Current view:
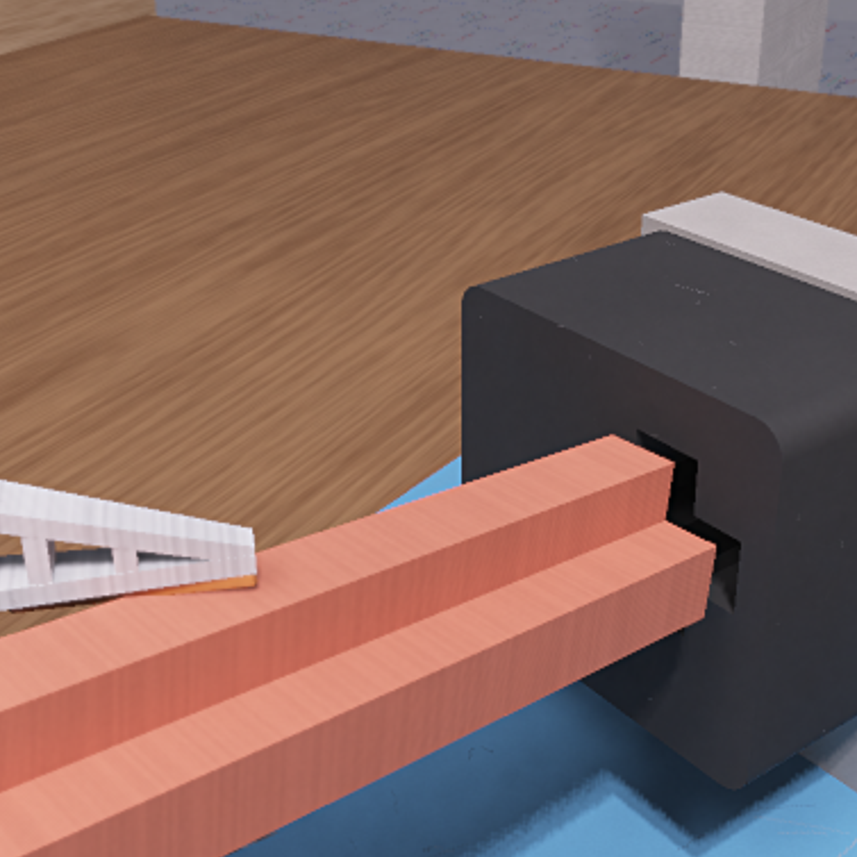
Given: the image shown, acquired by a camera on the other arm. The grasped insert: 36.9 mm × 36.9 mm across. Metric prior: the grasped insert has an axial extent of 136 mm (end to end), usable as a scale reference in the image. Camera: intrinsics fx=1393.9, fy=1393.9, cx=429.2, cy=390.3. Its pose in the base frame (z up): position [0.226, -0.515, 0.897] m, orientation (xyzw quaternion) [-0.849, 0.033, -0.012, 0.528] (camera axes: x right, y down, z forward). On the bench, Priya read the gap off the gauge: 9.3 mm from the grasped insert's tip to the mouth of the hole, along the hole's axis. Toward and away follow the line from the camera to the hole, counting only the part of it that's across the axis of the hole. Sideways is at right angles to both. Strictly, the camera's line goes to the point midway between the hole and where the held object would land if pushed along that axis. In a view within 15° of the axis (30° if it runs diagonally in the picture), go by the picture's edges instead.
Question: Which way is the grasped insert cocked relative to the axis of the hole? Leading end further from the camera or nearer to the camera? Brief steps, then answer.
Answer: If it were straight, the grasped insert would be seen about 53° from end-on
It's seen about 44° from end-on
Its rear end leans 53 - 44 = 9° nearer to the camera, so its leading end points further from the camera
=> Further
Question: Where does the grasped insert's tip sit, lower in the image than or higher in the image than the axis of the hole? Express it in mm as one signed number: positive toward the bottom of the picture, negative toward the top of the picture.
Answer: -1.4
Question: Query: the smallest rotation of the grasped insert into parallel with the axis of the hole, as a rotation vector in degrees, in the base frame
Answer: [4, -6, -6]
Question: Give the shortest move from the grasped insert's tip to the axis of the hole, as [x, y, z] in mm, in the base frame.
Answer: [-0.5, 0.7, -2.6]
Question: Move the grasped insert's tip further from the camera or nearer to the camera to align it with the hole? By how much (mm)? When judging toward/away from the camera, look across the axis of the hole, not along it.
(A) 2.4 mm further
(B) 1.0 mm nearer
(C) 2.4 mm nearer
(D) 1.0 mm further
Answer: A
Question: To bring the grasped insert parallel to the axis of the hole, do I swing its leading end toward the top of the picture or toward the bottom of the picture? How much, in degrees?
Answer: 1° up
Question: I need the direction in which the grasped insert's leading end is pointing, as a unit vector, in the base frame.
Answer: [0.78, 0.62, -0.12]
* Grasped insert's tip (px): [628, 540]
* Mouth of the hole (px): [660, 533]
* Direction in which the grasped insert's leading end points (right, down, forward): [0.73, -0.19, 0.65]
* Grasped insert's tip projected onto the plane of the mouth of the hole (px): [664, 523]
